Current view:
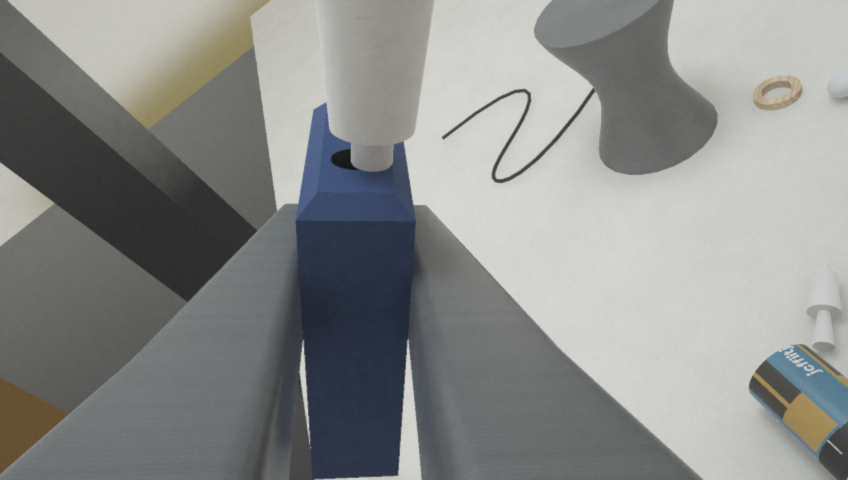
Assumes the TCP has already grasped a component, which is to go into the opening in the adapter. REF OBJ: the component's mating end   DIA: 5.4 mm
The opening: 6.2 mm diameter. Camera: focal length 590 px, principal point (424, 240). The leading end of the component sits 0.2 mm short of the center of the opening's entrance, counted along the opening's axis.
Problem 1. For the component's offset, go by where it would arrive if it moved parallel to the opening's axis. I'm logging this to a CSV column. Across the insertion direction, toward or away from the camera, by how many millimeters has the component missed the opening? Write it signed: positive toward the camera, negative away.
1.1
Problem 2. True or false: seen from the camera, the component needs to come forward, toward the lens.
False
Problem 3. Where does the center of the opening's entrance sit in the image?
(354, 159)
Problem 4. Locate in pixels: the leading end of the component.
(371, 162)
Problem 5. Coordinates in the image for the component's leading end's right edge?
(392, 162)
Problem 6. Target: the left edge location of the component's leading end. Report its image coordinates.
(350, 161)
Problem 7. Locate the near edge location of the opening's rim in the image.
(353, 169)
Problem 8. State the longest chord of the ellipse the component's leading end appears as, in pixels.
42 px
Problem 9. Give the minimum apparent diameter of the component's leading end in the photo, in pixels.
19 px
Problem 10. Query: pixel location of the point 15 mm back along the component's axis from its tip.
(374, 46)
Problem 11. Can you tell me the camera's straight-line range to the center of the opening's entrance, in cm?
7.9 cm
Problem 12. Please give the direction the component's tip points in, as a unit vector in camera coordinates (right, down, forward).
[-0.07, 0.83, 0.56]
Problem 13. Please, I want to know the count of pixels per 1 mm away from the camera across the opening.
3.4
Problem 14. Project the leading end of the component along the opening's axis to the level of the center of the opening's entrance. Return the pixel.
(371, 163)
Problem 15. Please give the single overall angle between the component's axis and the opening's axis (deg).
0°
